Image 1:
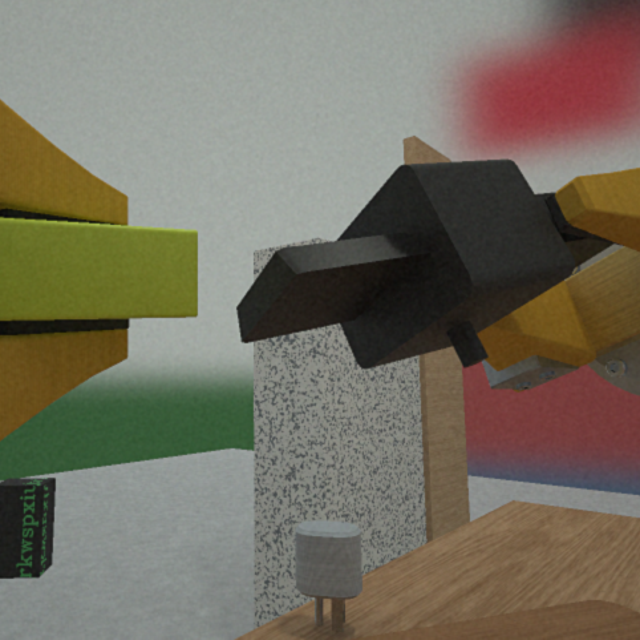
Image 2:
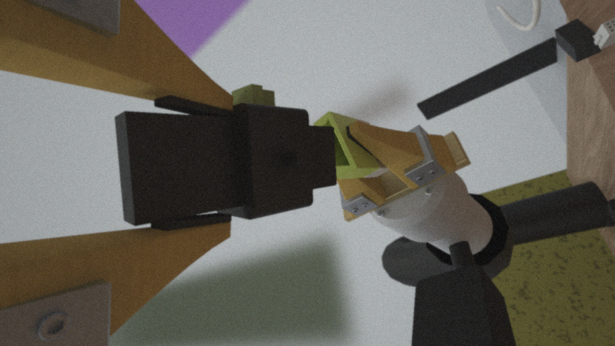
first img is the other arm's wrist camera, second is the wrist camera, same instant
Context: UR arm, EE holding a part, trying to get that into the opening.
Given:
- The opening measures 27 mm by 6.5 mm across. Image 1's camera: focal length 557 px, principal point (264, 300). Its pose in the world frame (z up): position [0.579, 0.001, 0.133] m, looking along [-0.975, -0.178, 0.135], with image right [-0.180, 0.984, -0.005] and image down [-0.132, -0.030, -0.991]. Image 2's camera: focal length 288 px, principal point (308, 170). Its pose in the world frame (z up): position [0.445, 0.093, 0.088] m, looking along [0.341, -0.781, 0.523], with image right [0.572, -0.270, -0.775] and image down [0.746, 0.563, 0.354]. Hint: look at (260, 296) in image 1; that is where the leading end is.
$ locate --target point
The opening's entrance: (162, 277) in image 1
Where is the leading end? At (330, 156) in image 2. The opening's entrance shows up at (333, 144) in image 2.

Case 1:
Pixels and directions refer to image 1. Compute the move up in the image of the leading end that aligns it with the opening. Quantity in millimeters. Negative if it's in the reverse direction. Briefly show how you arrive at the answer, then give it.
Leading end at (260, 296), opening at (162, 277)
Gap along the axis ≈ 13.7 mm
Pushed straight in, it lands at (179, 296)
Its miss has a component of 18.5 px down in the image
Scale that way ≈ 6.28 px/mm
Offset = 18.5 / 6.28 = 2.9 mm
=> 2.9
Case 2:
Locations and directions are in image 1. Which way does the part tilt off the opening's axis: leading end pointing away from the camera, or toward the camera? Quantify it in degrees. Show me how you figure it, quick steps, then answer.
Leading end at (260, 296)
50 mm back along its center line: (473, 260)
If it were straight, that would be at (476, 297)
The difference has a component of 1.2 px away from the camera
At about 3.89 px/mm, that's 1.2 / 3.89 = 0.3 mm
Its back end leans asin(0.3 / 50) = 0° that way
=> 0°
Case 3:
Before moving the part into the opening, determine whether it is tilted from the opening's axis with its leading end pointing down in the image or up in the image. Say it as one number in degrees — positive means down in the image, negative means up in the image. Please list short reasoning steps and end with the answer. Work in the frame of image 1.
Leading end at (260, 296)
50 mm back along its center line: (473, 260)
If it were straight, that would be at (476, 297)
The difference has a component of 37.1 px up in the image
At about 4.88 px/mm, that's 37.1 / 4.88 = 7.6 mm
Its back end leans asin(7.6 / 50) = 9° that way, so its leading end points down in the image
=> 9
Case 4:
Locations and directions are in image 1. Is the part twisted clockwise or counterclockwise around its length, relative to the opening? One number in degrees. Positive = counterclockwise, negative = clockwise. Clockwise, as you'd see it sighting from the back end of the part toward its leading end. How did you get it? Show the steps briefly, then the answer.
Across its leading end, its midline runs from (254, 281) to (265, 312)
Matched to the opening, that would run from (257, 279) to (262, 313)
So it's rolled about 27° clockwise
=> -27
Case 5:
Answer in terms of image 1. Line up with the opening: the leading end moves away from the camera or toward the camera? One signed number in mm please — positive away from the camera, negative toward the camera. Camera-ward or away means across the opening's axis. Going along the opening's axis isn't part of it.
9.0
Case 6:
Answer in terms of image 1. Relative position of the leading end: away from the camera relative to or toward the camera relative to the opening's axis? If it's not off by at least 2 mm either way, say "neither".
toward
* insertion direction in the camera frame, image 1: [-0.89, 0.00, -0.46]
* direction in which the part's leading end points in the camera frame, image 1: [-0.87, 0.15, -0.46]
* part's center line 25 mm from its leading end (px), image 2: (289, 158)
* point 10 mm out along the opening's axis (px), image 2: (322, 143)
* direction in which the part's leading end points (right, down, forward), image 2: [0.71, -0.08, 0.70]
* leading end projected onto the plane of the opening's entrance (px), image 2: (345, 157)
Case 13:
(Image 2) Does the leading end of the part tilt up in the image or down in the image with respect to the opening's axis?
up
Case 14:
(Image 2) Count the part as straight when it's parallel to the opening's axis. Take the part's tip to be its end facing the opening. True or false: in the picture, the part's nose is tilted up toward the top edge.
True
